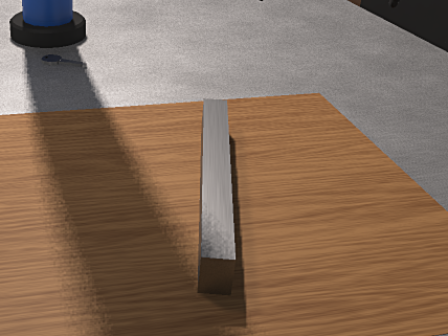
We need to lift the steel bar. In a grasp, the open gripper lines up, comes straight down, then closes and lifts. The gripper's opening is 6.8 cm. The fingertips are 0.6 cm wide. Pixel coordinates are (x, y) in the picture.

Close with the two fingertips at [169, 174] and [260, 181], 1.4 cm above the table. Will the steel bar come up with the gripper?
Yes.
